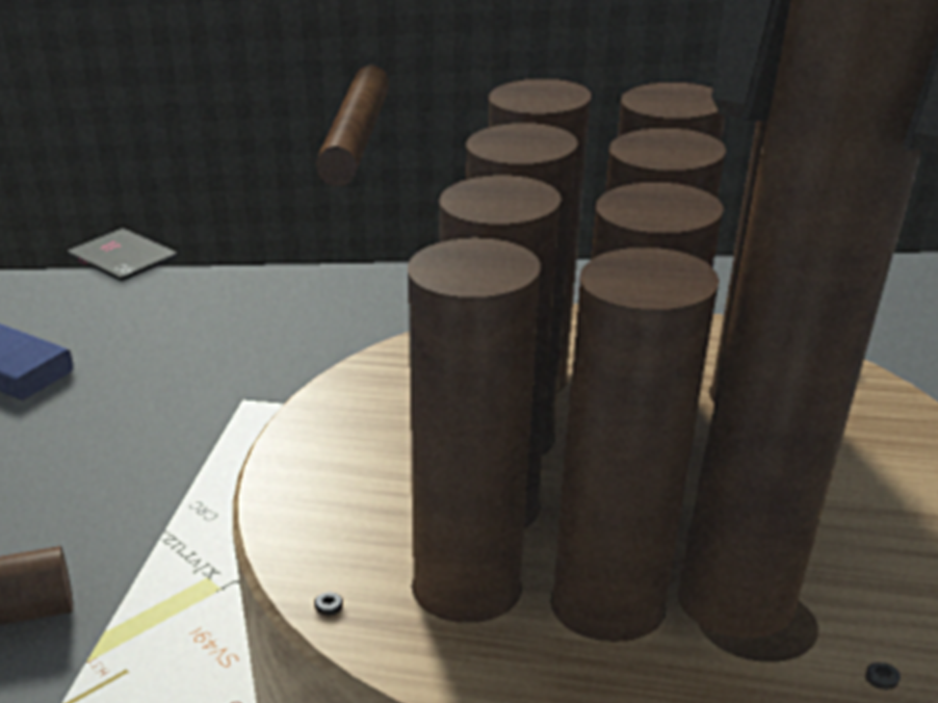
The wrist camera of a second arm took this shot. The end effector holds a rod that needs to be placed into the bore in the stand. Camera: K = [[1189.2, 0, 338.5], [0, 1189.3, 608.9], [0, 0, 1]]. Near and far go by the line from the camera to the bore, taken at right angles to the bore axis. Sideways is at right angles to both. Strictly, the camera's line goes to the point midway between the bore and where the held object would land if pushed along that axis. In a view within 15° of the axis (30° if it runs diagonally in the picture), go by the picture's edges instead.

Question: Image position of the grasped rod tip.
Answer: [735, 600]
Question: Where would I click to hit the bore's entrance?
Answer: [757, 622]
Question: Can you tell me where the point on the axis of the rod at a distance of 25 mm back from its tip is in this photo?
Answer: [772, 442]
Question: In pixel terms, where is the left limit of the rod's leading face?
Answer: [678, 588]
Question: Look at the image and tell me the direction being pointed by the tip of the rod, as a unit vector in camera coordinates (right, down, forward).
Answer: [0.03, 0.77, 0.63]
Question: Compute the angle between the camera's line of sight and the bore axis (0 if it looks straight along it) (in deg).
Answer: 50°
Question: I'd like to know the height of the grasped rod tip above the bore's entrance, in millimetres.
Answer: 3 mm
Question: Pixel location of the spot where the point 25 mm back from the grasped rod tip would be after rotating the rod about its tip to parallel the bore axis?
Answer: [769, 445]
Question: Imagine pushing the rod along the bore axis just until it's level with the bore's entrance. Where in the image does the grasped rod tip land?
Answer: [732, 614]
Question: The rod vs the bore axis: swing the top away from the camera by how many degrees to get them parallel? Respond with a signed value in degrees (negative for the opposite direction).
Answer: -2
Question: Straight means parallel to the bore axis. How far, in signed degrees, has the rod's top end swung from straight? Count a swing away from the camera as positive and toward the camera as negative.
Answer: +2°
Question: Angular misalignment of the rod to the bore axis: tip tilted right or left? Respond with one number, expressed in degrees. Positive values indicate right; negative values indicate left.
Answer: -1
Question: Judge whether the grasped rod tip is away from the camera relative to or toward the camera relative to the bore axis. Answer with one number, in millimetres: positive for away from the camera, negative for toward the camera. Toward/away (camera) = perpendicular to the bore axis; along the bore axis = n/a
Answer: 1
